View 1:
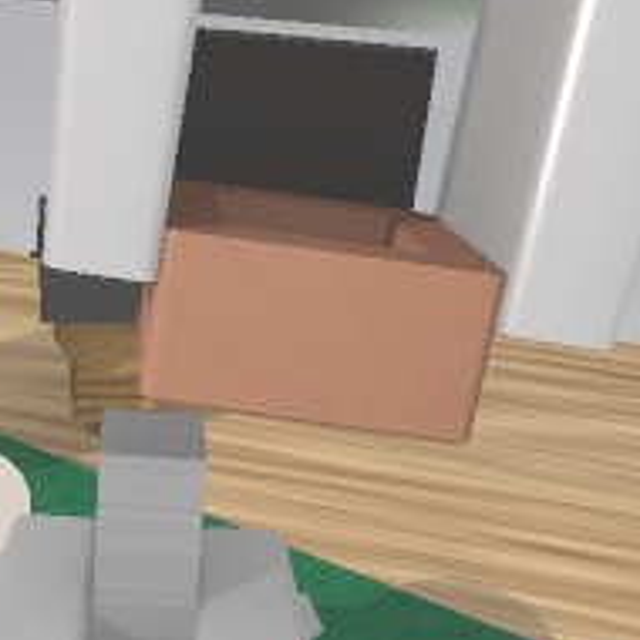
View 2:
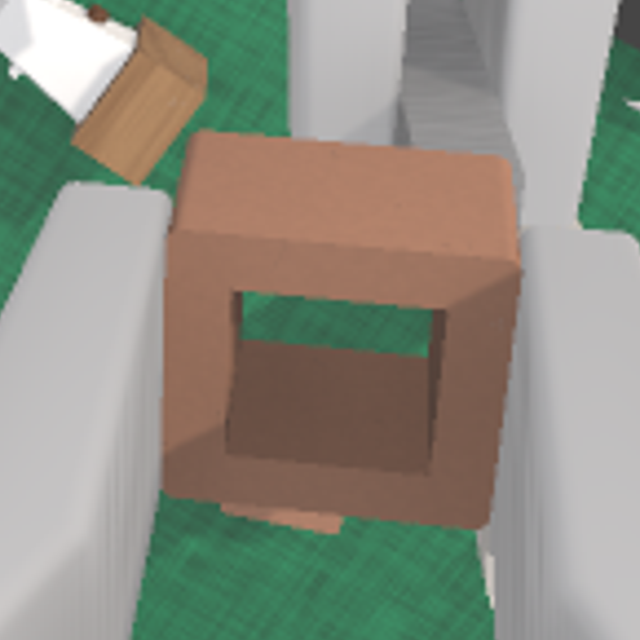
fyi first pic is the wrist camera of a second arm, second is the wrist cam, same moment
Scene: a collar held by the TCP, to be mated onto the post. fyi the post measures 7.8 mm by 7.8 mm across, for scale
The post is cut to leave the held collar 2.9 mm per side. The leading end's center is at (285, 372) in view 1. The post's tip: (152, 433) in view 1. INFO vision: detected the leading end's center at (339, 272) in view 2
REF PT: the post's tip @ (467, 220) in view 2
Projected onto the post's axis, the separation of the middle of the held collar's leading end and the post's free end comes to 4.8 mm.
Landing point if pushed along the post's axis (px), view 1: (280, 430)
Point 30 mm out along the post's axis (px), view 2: (543, 494)
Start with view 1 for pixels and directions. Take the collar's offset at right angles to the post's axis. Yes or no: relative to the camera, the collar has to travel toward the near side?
Yes
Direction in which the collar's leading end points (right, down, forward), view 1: [-0.13, 0.96, 0.25]
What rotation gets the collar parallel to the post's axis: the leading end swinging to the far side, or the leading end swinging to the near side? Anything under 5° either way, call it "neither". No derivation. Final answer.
Far side
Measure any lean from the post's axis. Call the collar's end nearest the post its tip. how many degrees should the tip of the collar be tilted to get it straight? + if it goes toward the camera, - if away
-6°
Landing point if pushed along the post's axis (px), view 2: (335, 237)
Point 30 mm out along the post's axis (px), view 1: (174, 33)
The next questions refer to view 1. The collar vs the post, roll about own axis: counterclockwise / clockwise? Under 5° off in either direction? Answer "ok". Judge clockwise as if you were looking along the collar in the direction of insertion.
ok
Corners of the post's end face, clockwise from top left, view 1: (103, 408), (203, 413), (206, 460), (98, 454)
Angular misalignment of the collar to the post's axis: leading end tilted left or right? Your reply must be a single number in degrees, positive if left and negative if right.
5
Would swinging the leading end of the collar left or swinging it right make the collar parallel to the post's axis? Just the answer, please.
Right
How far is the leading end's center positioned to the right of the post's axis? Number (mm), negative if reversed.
9.5
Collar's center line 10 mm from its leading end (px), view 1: (309, 244)
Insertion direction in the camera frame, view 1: [-0.02, 0.94, 0.34]
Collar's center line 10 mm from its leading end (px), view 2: (333, 366)
